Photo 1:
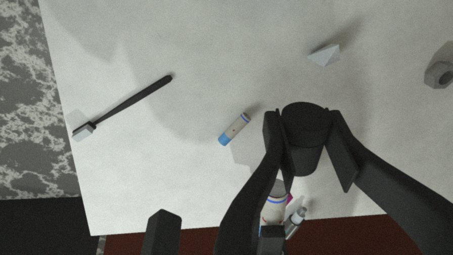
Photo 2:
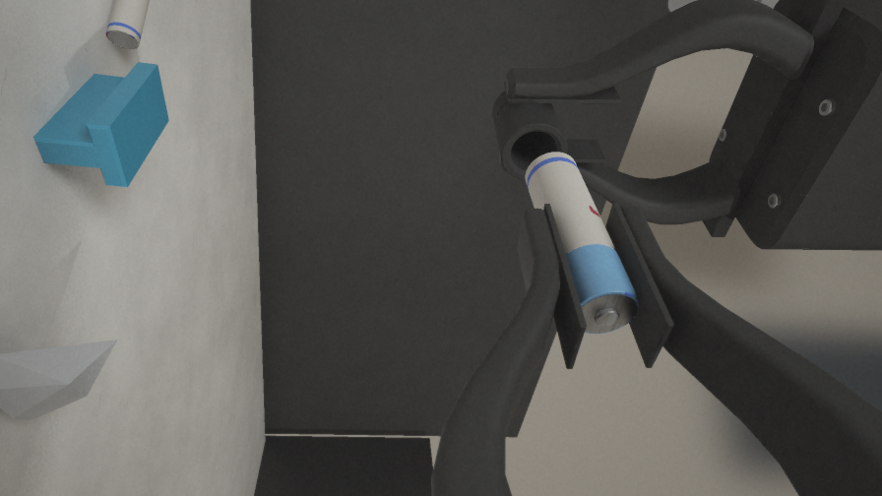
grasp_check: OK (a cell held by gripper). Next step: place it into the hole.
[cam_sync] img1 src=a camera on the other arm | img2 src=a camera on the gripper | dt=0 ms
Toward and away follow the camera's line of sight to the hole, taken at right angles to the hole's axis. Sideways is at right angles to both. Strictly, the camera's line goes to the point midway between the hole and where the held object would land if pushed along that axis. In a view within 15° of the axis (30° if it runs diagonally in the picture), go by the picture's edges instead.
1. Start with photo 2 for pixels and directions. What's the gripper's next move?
Swing the cell's rear end 2° to the left and 3° nearer to the camera, pivoting on its tip. Shift the cell 3 mm to the left and 7 mm further from the camera. Then slide it straight in.
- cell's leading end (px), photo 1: (275, 187)
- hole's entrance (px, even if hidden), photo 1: (295, 160)
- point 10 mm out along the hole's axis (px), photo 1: (292, 173)
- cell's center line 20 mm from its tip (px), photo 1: (272, 209)
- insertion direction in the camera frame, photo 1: [-0.01, -0.77, -0.64]
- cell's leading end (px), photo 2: (550, 172)
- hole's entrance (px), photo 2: (534, 153)
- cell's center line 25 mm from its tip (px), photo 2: (574, 233)
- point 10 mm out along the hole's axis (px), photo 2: (539, 171)
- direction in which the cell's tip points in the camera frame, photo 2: [-0.07, -0.70, 0.71]
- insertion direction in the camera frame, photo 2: [-0.02, -0.68, 0.73]
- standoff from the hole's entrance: 21 mm
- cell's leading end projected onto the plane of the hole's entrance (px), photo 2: (537, 133)
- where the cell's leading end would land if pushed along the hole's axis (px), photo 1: (280, 161)
